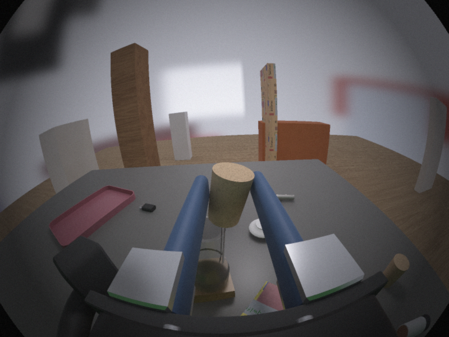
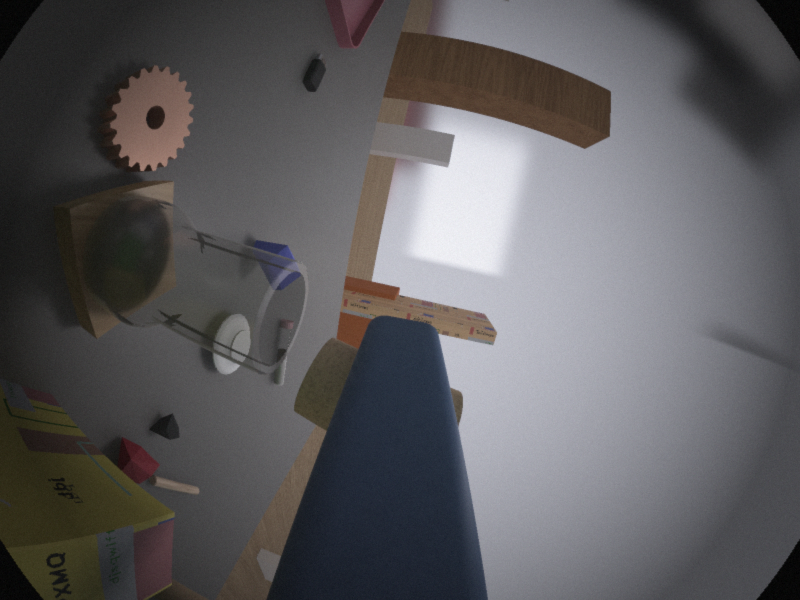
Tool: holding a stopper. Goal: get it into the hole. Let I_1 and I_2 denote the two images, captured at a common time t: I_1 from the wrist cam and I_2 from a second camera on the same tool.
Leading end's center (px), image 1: [223, 216]
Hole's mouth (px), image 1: [205, 227]
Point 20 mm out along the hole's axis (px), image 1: [204, 210]
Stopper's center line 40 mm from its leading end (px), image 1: [232, 177]
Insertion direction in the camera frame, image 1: [-0.04, 0.94, 0.35]
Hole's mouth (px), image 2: [284, 319]
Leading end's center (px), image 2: [315, 375]
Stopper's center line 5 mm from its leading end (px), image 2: [328, 382]
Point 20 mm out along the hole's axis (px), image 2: [343, 340]
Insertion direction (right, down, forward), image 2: [-0.95, -0.30, 0.01]
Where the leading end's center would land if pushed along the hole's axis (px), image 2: [279, 361]
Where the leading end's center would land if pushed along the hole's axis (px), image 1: [223, 227]

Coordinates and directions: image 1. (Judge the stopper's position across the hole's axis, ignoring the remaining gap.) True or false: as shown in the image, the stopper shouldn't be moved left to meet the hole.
False

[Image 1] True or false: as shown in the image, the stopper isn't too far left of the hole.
True

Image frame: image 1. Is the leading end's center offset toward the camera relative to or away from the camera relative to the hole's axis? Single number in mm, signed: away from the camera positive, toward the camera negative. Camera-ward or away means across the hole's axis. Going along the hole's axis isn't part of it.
0

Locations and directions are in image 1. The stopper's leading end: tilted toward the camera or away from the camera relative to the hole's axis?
Away

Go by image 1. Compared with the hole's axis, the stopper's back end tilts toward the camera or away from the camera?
Toward
